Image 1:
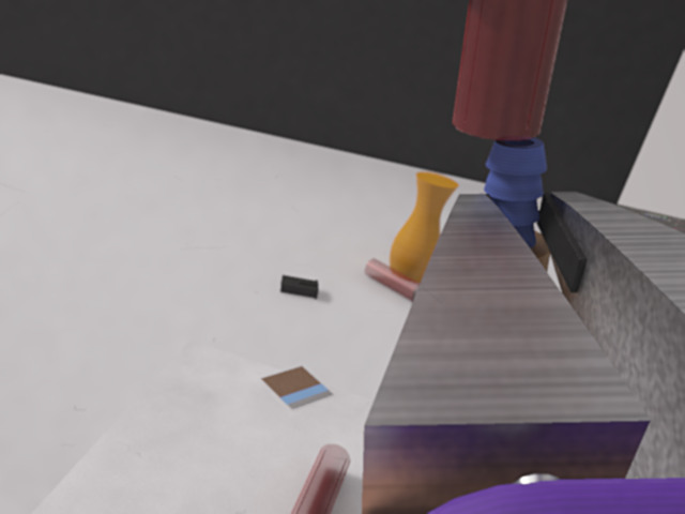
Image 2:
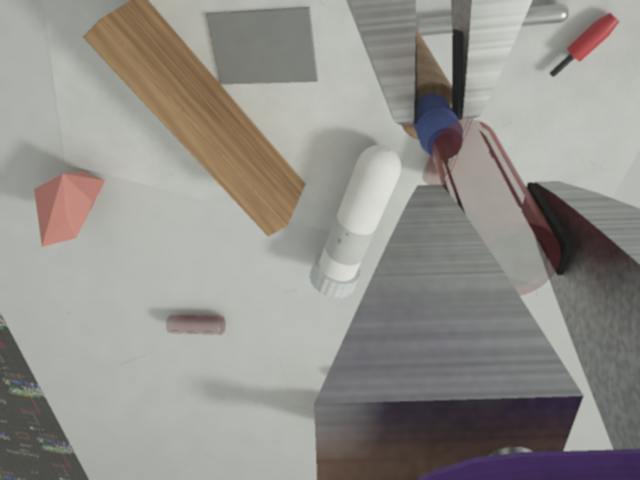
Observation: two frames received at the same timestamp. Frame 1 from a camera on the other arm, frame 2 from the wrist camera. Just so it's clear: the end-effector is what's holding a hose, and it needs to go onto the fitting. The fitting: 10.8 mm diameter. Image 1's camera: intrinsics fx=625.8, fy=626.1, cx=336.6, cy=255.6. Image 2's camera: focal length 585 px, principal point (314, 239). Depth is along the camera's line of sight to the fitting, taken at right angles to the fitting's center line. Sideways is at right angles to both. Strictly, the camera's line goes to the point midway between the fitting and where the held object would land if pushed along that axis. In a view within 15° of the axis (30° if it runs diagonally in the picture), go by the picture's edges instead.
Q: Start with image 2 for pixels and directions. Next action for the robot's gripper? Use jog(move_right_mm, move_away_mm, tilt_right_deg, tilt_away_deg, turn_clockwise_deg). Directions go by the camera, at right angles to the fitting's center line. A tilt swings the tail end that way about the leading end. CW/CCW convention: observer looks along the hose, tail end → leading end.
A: jog(-3.5, -2.5, 2, 3, 0)
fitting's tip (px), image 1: (519, 141)
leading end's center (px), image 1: (495, 127)
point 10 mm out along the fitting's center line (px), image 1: (525, 85)
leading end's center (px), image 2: (465, 149)
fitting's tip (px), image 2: (444, 144)
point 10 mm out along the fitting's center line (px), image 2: (453, 163)
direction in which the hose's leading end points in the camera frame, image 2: [0.04, -0.53, 0.85]
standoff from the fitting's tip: 2 mm
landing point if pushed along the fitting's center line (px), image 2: (462, 145)
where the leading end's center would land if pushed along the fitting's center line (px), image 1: (494, 141)
